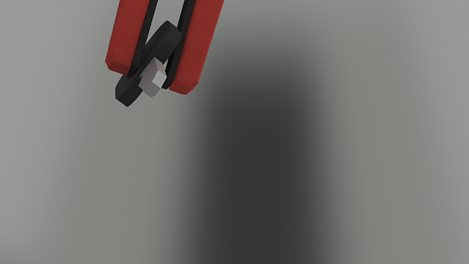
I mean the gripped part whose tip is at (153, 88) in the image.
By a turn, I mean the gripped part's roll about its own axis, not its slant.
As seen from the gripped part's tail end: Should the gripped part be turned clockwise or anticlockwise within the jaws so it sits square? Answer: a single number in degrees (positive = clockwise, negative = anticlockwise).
18
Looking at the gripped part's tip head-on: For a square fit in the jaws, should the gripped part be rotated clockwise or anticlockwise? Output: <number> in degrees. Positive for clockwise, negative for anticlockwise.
-18
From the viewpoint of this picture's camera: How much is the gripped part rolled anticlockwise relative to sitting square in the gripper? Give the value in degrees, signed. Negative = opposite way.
-18
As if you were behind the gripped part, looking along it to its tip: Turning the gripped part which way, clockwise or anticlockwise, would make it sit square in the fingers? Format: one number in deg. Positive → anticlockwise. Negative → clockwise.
-18
